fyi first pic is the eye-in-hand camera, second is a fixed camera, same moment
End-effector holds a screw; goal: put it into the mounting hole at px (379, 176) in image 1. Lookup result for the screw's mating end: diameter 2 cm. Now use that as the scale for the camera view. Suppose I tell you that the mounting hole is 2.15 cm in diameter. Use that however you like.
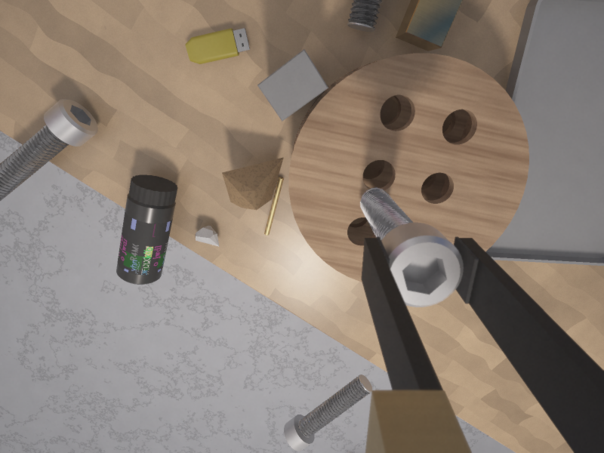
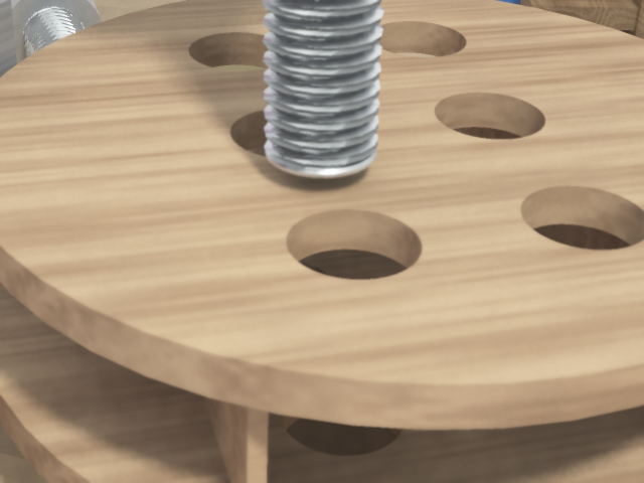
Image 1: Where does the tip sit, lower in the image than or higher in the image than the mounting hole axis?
Lower
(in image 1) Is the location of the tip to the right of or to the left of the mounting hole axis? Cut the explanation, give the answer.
Left
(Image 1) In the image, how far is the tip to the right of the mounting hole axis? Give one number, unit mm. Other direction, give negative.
-2
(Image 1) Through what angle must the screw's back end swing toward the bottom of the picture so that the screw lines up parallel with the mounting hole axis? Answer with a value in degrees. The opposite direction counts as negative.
+2.7
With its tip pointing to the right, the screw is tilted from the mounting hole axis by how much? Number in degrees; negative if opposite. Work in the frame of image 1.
+0.4
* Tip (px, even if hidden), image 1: (374, 201)
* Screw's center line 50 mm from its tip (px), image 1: (391, 226)
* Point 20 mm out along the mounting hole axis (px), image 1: (385, 184)
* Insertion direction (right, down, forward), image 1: [0.00, -0.37, 0.93]
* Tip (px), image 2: (320, 155)
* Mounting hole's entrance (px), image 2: (288, 132)
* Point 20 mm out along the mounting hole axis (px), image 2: (291, 30)
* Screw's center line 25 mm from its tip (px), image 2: (323, 15)
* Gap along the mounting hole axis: 3 mm
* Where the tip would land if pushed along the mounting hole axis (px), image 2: (319, 173)
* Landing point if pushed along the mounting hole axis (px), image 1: (373, 200)
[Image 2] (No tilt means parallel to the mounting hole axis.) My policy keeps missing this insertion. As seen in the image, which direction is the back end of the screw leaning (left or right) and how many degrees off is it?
Left, 1.6 degrees
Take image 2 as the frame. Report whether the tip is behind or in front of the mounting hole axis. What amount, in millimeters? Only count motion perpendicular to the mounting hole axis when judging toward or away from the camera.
In front, 16 mm
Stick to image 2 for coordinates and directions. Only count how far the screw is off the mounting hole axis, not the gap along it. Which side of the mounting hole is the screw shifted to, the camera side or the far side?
The camera side, 16 mm.
